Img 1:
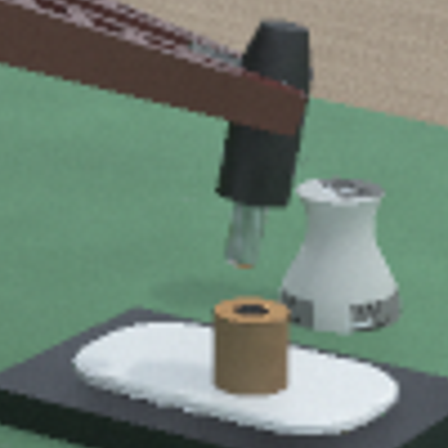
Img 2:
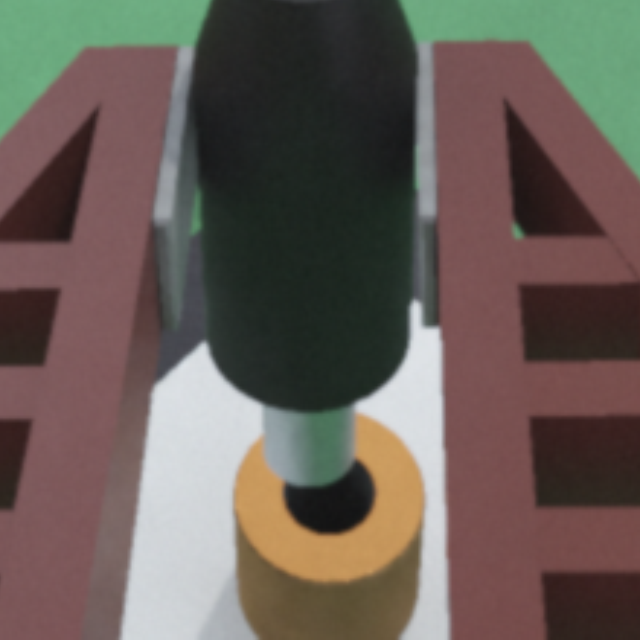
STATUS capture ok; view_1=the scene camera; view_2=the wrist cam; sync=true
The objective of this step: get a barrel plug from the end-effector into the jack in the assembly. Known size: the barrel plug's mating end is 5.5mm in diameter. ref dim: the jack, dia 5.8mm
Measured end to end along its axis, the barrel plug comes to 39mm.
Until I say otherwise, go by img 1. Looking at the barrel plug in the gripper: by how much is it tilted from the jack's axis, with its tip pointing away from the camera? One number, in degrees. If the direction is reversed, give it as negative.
-3

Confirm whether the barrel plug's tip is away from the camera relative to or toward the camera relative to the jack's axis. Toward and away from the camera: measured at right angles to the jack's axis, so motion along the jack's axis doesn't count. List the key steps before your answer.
Img 1: tip at [240, 264], jack at [251, 310]
Img 2: tip at [309, 457], jack at [329, 492]
Let g be the gap along the axis, d the offset away from img 1's camera, and s the offset to the right in img 1
s ≈ -1.8 mm
In img 1 it looks 7.1 mm out along the axis: 0.95 g + 0.33 d = 7.1
In img 2 it looks -1.2 mm across the axis (right is positive): -0.98 d + 0.19 s = -1.2
Solving: g = 7.2 mm, d = 0.9 mm
Final answer: away

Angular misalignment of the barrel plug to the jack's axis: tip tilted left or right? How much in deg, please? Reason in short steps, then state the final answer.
Tip at [240, 264]
30 mm back along its center line: [274, 80]
If it were straight, that would be at [241, 79]
The difference has a component of 33.2 px right
At about 6.47 px/mm, that's 33.2 / 6.47 = 5.1 mm
Its tail end leans asin(5.1 / 30) = 10° that way, so its tip points left
Final answer: left, 10°
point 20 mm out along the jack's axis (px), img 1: [251, 187]
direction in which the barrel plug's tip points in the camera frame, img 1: [-0.16, 0.98, 0.15]
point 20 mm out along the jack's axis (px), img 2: [331, 318]
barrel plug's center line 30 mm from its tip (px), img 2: [305, 82]
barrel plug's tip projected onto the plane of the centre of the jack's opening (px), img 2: [309, 515]
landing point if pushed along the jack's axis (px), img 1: [239, 308]

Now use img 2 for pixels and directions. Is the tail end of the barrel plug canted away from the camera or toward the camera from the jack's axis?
away

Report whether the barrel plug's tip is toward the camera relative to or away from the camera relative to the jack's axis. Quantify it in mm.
toward, 1.6 mm
